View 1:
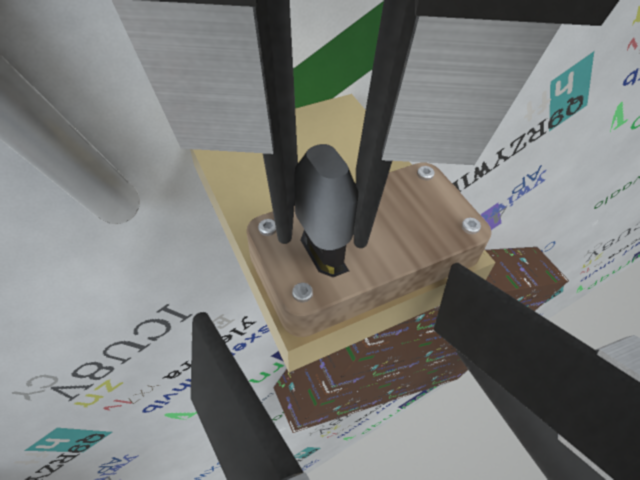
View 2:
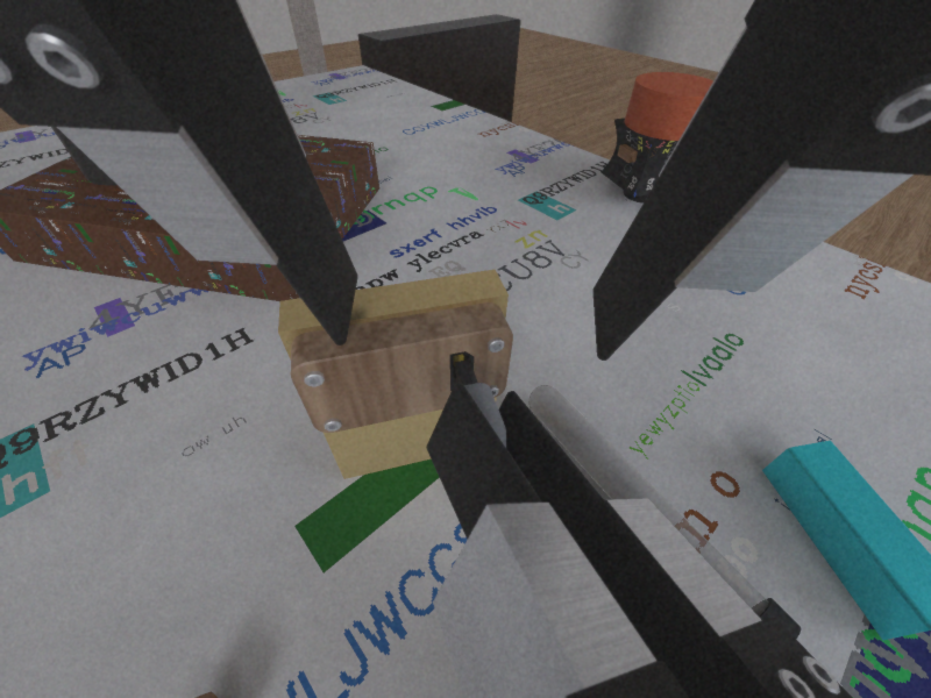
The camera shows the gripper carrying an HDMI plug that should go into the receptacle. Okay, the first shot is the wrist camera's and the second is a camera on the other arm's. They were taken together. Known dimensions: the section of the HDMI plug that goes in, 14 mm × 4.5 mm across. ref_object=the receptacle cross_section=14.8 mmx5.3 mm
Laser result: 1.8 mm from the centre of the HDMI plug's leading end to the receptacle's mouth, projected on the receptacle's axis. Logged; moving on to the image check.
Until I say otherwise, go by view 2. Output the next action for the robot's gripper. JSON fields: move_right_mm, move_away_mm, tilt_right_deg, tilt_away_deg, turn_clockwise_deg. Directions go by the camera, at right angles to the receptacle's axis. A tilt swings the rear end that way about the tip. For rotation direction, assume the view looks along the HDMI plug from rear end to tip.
{"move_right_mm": 0.0, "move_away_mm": 0.1, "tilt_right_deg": 0, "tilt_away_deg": 0, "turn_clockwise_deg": 2}
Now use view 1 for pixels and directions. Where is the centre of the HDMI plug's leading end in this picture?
(322, 246)
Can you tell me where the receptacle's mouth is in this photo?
(321, 251)
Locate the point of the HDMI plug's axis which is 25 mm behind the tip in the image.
(326, 173)
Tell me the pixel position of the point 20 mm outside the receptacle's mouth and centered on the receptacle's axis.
(325, 196)
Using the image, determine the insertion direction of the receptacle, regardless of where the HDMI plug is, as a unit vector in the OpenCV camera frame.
[-0.03, 0.62, 0.79]
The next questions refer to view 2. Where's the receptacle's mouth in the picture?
(461, 371)
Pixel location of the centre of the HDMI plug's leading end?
(463, 375)
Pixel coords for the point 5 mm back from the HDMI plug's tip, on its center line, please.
(468, 389)
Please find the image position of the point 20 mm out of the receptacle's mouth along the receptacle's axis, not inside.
(481, 429)
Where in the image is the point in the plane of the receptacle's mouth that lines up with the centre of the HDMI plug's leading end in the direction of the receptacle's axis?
(461, 371)
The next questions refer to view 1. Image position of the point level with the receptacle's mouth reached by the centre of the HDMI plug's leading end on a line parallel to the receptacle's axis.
(321, 251)
